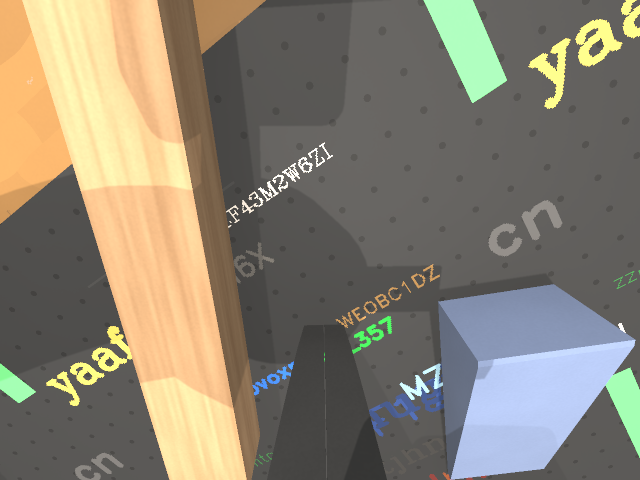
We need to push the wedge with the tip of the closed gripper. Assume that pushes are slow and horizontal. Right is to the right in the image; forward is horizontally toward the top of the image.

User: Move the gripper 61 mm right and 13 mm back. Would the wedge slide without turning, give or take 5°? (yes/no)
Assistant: no

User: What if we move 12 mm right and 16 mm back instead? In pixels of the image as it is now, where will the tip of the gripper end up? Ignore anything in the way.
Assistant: (356, 368)

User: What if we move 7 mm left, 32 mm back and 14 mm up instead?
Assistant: (303, 436)

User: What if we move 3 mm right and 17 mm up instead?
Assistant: (334, 365)
